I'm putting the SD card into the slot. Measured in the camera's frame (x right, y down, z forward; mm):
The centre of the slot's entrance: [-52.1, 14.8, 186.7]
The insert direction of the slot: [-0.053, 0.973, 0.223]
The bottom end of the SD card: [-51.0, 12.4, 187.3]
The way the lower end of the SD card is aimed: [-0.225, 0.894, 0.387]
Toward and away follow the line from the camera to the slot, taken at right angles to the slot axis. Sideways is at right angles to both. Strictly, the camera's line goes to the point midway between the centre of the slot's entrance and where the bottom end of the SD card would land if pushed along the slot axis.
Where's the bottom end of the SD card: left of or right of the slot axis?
right
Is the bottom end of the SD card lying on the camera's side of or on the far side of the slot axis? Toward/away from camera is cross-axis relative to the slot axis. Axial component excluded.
far side
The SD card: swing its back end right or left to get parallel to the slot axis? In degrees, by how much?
left, 7 deg
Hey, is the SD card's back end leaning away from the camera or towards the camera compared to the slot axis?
towards
